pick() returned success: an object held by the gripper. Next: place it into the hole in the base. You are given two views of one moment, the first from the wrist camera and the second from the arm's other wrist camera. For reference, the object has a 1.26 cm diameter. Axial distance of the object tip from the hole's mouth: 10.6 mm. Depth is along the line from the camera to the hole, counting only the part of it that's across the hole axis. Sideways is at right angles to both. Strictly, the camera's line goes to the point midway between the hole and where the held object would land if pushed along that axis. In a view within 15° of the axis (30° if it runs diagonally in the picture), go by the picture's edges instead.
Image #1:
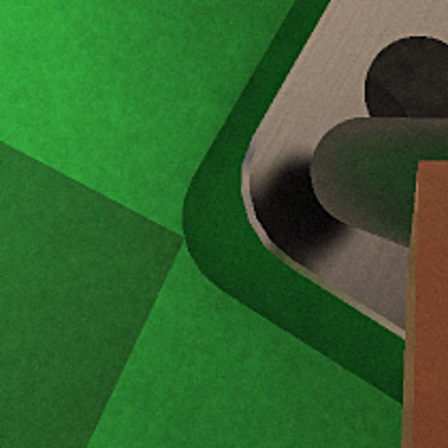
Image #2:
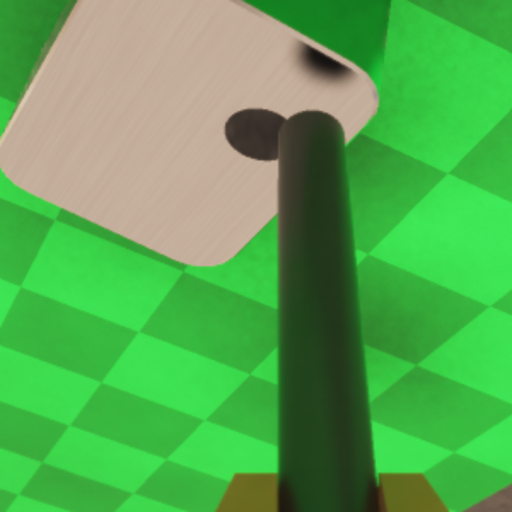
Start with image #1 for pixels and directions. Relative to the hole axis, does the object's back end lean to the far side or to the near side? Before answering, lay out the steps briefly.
Leading end at [365, 172]
20 mm back along its center line: [401, 179]
If it were straight, that would be at [429, 140]
The difference has a component of 40.7 px to the near side
At about 9.02 px/mm, that's 40.7 / 9.02 = 4.5 mm
Its back end leans asin(4.5 / 20) = 13° that way, so its leading end points to the far side
So: near side
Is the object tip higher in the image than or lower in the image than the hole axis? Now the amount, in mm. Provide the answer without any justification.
4.7 mm lower
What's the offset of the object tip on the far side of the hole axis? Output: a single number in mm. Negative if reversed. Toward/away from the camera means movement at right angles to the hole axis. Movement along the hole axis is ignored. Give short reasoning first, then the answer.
Image #1: leading end at [365, 172], hole at [423, 96]
Image #2: leading end at [311, 138], hole at [260, 135]
Let g be the gap along the axis, d the offset away from image #1's camera, and s the offset downward in image #1
s ≈ 4.7 mm
In image #1 it looks -10.1 mm out along the axis: 0.41 g + 0.91 d - 0.02 s = -10.1
In image #2 it looks -1.6 mm out along the axis: 0.73 g + 0.43 d - 0.54 s = -1.6
Solving: g = 10.6 mm, d = -15.8 mm
So: -15.8
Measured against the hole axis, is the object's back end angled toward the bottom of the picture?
yes
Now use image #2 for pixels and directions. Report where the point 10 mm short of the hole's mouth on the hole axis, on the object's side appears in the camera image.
[252, 171]
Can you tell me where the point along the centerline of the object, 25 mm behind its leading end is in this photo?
[315, 222]
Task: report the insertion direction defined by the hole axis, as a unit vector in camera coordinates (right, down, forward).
[0.14, -0.74, 0.66]
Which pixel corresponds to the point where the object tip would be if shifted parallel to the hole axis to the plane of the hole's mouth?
[318, 99]
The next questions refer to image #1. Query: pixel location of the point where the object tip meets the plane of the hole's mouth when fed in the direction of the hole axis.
[336, 186]
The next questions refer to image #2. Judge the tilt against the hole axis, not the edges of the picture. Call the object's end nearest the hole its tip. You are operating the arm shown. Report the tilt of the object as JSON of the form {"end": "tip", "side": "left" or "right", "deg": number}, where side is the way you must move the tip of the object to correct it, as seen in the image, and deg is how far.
{"end": "tip", "side": "right", "deg": 7}
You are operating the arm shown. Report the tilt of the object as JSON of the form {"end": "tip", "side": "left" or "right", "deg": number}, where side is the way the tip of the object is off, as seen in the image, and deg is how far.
{"end": "tip", "side": "left", "deg": 7}
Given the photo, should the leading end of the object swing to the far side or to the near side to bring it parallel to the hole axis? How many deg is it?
13 degrees to the near side
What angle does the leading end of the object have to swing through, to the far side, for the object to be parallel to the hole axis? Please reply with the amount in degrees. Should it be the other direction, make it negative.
-13
